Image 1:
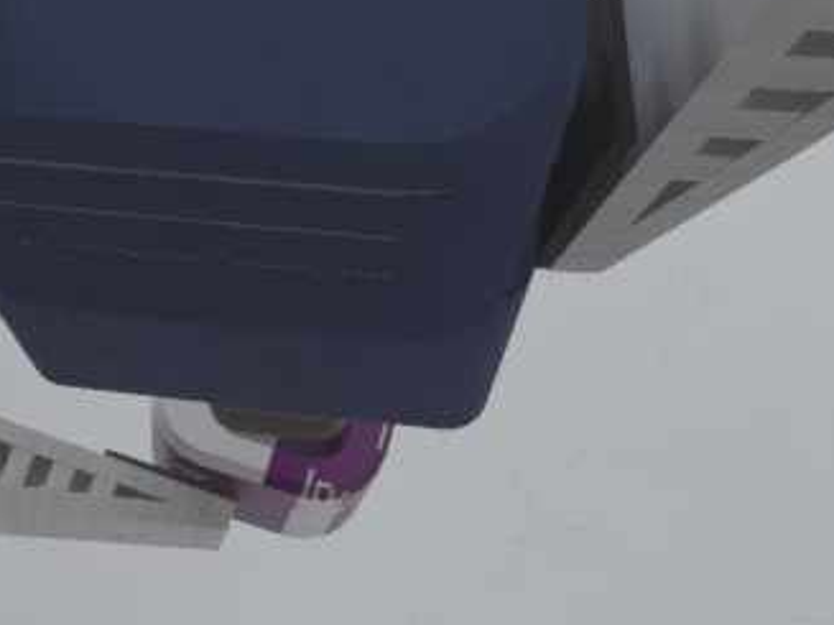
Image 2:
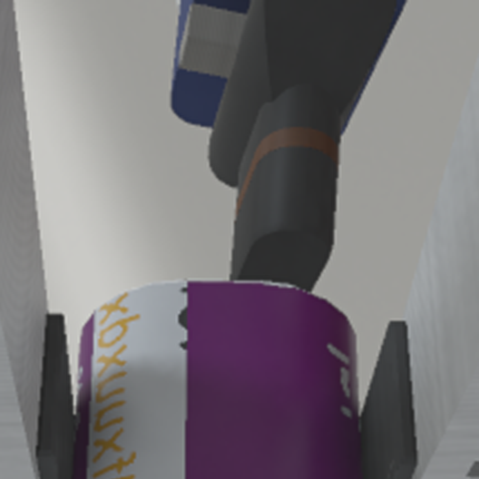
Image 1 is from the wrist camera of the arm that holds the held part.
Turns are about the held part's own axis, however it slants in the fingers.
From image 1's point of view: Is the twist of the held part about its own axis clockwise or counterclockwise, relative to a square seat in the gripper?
Clockwise

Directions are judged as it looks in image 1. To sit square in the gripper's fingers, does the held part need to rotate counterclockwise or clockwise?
Counterclockwise
